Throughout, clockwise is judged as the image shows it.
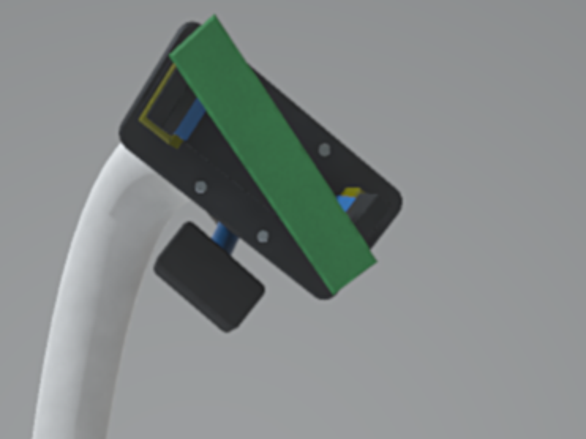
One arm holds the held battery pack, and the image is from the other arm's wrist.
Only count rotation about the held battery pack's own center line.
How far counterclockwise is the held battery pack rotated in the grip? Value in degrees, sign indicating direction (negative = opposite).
-16
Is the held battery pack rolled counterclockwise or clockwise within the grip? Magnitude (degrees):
16 degrees clockwise
